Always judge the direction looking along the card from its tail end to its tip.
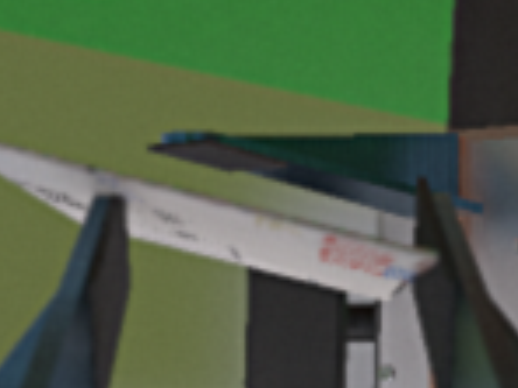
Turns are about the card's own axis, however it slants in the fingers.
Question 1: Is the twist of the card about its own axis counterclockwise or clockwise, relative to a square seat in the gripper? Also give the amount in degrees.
Clockwise, 14°
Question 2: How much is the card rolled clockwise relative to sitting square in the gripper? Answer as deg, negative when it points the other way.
14
